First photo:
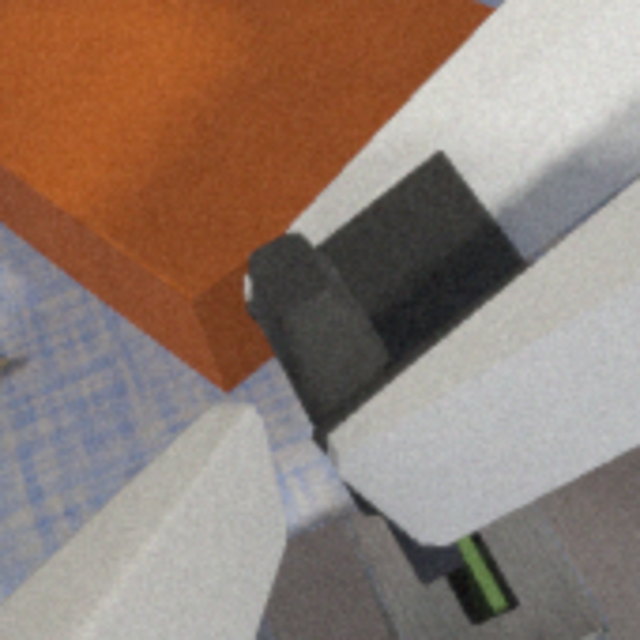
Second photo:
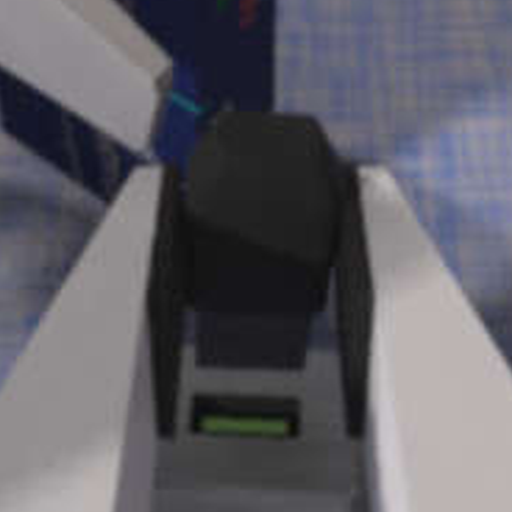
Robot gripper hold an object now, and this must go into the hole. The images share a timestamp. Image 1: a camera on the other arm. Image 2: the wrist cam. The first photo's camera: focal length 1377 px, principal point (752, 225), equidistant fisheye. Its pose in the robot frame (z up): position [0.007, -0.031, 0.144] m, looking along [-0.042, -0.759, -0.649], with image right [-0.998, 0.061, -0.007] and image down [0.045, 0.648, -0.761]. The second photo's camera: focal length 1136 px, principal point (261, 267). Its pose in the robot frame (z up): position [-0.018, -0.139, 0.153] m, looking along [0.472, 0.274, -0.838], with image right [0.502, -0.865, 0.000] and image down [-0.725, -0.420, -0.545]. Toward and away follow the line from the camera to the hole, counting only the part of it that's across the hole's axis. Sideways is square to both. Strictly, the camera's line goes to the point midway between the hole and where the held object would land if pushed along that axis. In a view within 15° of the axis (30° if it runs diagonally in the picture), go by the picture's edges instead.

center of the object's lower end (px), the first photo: (419, 534)
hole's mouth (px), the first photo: (470, 569)
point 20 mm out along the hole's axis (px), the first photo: (434, 435)
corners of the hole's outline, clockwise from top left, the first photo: (422, 534), (469, 514), (521, 606), (471, 628)
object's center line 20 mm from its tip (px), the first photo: (346, 391)
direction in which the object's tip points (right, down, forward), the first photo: [0.13, 0.74, 0.65]
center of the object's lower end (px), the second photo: (250, 354)
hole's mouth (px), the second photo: (245, 415)
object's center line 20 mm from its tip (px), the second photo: (260, 235)
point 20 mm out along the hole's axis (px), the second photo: (242, 327)
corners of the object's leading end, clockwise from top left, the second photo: (196, 336), (303, 339), (304, 372), (194, 369)
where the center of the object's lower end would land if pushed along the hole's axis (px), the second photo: (250, 386)
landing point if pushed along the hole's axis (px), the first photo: (434, 581)

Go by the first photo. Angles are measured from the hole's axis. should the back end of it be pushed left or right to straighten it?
right

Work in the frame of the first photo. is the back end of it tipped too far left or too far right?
left

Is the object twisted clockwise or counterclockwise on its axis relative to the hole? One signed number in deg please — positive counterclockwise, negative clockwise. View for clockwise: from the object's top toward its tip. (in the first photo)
3

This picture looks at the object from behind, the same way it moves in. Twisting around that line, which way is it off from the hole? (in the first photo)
Counterclockwise.

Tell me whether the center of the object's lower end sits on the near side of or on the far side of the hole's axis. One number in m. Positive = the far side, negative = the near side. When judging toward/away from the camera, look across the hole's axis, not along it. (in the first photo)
-0.0002
